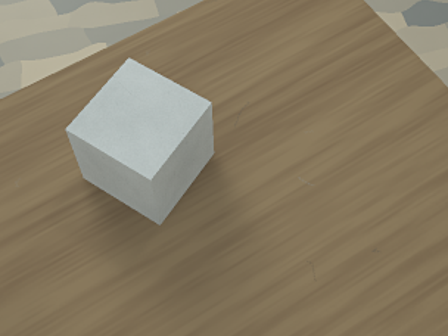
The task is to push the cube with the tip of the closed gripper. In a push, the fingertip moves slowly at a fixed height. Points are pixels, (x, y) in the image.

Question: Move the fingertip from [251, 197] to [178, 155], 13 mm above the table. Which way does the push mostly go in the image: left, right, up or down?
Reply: left

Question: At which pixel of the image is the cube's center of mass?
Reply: [144, 142]

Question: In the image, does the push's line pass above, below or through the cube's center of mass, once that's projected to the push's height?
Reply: Above it

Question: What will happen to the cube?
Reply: It slides, and turns counterclockwise by about 25° (seen from above).
